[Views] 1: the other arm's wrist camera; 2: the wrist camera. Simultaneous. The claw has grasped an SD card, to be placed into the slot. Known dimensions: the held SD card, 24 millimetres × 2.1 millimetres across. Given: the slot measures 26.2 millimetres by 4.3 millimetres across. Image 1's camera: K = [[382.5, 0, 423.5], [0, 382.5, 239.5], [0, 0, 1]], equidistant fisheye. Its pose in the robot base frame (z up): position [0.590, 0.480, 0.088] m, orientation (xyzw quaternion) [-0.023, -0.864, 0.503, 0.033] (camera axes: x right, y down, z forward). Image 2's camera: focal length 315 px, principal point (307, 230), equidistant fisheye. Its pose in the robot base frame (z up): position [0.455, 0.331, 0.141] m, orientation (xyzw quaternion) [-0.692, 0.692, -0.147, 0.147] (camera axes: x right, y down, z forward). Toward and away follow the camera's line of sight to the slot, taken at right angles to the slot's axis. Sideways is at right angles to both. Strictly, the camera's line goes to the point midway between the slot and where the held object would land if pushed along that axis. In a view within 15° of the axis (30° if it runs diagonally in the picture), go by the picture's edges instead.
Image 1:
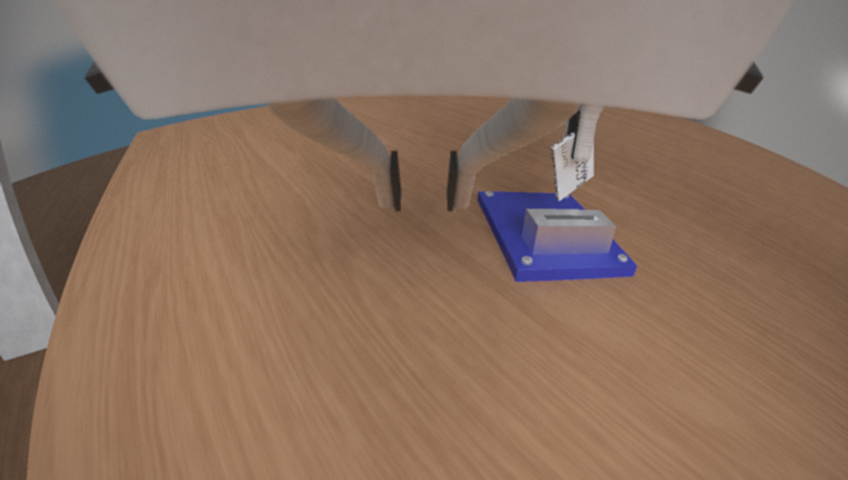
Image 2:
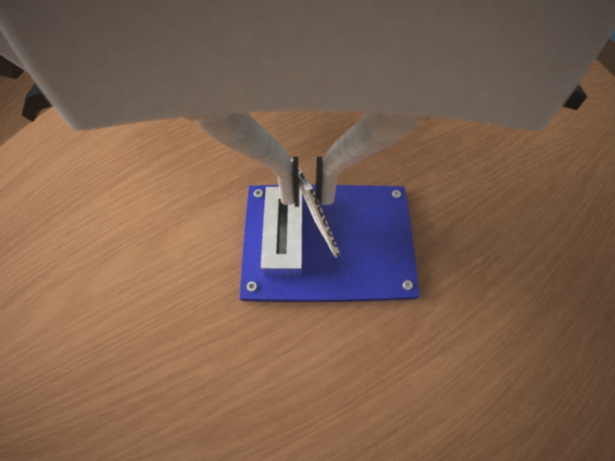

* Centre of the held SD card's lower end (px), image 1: (575, 187)
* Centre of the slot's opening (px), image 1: (571, 217)
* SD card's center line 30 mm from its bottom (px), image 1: (572, 138)
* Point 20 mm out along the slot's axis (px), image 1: (580, 174)
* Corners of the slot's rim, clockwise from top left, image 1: (543, 214), (594, 215), (599, 219), (546, 219)
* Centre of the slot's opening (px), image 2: (282, 225)
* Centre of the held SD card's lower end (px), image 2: (327, 237)
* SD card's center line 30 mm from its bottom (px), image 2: (300, 176)
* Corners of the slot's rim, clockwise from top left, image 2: (278, 198), (288, 198), (286, 254), (276, 254)
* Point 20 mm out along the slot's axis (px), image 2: (278, 202)
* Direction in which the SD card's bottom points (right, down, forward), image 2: [0.33, 0.69, 0.64]
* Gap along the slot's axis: 7 mm
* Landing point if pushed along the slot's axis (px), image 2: (326, 244)
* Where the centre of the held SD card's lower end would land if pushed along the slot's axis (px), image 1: (572, 200)

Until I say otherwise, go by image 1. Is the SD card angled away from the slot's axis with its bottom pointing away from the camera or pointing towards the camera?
Away

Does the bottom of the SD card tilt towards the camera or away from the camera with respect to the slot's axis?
Away

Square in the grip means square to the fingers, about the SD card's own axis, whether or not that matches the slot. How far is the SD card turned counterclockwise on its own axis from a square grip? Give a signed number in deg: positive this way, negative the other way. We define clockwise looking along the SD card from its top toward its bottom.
18

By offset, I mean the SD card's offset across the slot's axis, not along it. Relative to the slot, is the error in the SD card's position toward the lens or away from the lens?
Away from the lens

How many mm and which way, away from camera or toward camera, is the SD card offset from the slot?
20 mm away from the camera.

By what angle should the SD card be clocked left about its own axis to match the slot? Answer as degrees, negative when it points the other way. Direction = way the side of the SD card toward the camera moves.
22

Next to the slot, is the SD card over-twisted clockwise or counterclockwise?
counterclockwise

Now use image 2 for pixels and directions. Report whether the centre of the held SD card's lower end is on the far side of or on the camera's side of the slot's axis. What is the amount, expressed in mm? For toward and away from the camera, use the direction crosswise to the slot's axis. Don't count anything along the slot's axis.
Camera's side, 9 mm

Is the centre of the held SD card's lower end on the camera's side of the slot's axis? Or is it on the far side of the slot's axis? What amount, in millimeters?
Camera's side, 9 mm
